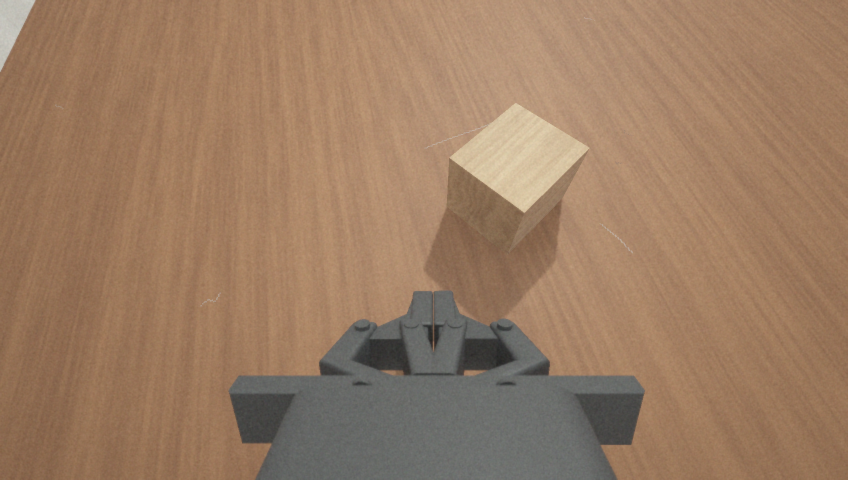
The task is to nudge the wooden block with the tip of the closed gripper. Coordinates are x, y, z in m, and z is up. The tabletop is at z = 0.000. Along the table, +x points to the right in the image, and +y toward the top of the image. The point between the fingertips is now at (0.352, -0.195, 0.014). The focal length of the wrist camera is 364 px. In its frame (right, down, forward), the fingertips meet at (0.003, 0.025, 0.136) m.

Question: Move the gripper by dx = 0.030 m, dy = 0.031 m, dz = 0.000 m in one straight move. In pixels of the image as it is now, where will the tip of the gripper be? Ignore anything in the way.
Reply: (505, 233)

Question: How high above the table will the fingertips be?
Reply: 0.014 m

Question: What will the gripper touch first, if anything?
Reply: The wooden block

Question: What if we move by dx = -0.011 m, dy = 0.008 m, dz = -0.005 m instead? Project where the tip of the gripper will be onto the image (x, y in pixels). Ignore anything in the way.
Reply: (406, 293)

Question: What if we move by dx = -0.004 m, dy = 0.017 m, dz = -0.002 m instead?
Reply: (421, 268)

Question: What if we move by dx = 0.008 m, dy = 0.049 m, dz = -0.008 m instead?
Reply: (448, 209)

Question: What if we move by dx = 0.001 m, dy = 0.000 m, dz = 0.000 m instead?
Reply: (435, 307)

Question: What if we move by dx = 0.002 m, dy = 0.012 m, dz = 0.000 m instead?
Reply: (438, 278)
